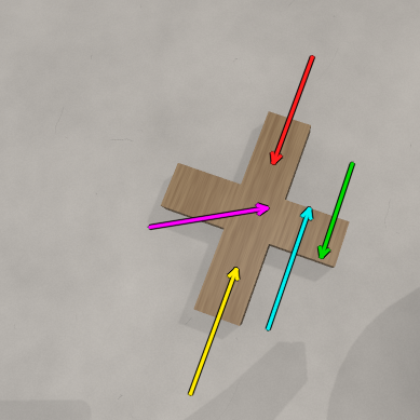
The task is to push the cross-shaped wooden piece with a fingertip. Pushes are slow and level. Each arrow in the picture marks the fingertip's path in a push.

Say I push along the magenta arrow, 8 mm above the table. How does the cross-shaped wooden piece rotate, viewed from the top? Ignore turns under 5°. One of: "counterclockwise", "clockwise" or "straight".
clockwise
